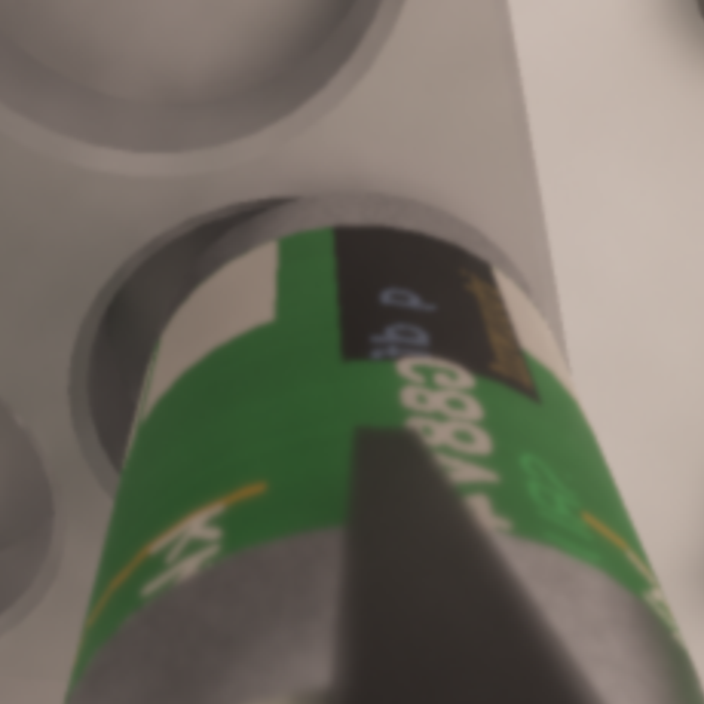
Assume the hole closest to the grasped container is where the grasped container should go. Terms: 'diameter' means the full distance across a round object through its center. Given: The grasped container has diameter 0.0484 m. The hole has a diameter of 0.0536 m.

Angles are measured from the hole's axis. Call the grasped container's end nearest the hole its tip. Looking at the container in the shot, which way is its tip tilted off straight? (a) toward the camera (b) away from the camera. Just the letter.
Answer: b
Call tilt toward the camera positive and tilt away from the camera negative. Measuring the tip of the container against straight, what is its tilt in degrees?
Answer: -3°
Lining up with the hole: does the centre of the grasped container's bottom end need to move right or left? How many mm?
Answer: Left, 7 mm
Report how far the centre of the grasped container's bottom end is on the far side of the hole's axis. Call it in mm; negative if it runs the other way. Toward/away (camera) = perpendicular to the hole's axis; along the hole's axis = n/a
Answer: -6
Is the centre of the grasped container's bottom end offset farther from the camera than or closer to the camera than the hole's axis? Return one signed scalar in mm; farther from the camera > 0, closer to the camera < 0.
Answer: -6
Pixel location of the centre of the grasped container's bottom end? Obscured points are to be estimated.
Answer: [352, 372]
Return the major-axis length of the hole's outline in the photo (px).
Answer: 423 px
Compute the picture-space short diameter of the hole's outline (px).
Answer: 353 px
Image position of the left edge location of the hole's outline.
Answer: [86, 413]
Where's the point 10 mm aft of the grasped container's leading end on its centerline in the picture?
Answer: [355, 414]
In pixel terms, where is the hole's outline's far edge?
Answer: [305, 567]
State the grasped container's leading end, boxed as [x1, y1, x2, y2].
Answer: [172, 204, 530, 517]
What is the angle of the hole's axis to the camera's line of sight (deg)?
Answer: 33°
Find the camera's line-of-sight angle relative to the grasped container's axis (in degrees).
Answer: 29°
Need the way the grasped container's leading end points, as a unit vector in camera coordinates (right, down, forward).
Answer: [-0.05, -0.47, 0.88]
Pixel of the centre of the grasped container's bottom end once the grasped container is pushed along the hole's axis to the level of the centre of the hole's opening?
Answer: [352, 367]
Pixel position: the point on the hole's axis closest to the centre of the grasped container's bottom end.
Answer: [298, 412]
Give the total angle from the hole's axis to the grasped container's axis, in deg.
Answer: 3°
